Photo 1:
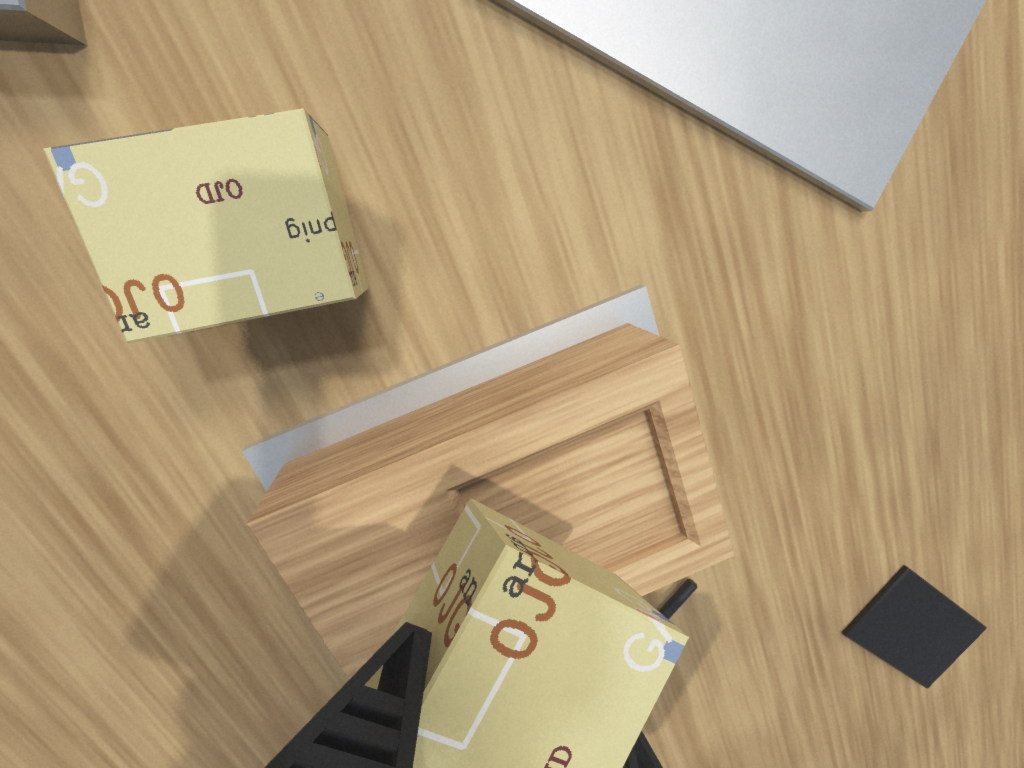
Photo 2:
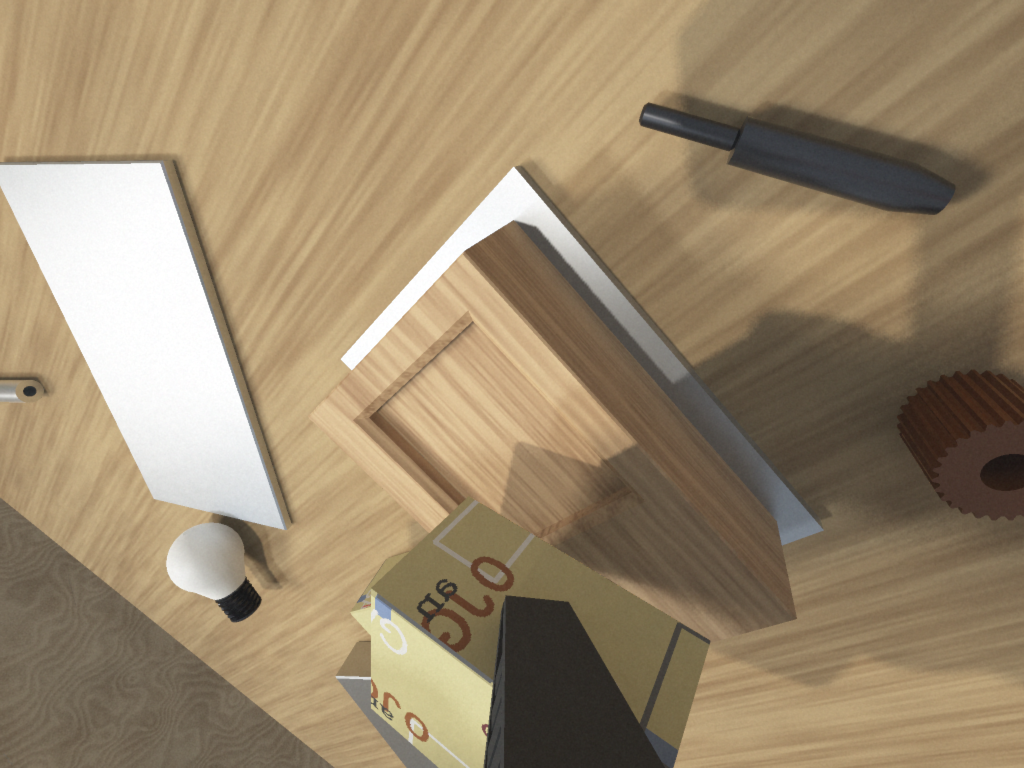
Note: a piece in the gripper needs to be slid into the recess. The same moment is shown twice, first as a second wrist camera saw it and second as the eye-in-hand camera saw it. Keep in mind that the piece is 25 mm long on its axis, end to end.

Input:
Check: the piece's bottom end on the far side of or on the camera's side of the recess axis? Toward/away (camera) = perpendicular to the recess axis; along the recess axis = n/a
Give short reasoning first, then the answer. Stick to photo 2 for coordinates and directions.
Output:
Photo 2: leading end at x=557, y=620, recess at x=489, y=458
Photo 1: leading end at x=488, y=640, recess at x=581, y=520
Let g be the gap along the axis, d the offset away from photo 2's camera, and s the offset to the right in photo 2
s ≈ 23.9 mm
In photo 2 it looks 19.2 mm out along the axis: 0.67 g + 0.74 d - 0.13 s = 19.2
In photo 1 it looks 10.7 mm out along the axis: 0.58 g - 0.75 d + 0.31 s = 10.7
Solving: g = 20.6 mm, d = 11.5 mm
Answer: Far side

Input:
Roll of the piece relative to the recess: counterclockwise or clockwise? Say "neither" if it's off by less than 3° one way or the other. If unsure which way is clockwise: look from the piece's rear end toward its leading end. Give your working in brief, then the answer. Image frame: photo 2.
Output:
Across its leading end, its midline runs from x=463, y=558 to x=669, y=694
Matched to the recess, that would run from x=487, y=525 to x=627, y=714
So it's rolled about 35° counterclockwise
Answer: Counterclockwise
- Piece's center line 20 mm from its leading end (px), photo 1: x=520, y=712
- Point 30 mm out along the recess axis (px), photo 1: x=633, y=612
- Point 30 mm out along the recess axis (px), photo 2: x=427, y=566
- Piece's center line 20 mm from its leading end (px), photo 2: x=497, y=717
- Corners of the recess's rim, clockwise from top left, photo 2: x=364, y=422, x=469, y=324, x=631, y=498, x=505, y=560
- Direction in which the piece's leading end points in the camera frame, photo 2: [0.53, -0.40, 0.75]
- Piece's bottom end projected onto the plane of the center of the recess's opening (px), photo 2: x=578, y=539
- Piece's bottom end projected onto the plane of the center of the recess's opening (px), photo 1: x=477, y=572

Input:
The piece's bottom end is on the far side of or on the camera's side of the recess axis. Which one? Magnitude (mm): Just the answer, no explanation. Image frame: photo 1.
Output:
Far side, 3.5 mm

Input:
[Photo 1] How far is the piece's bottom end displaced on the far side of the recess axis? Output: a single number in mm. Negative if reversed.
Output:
3.5

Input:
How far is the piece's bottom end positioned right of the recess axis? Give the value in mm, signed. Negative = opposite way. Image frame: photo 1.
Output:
-26.4

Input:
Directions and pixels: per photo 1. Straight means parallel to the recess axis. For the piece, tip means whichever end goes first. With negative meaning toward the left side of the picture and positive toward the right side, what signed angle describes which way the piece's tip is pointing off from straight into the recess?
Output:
-11°

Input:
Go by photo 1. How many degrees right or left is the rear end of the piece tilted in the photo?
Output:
11° right.
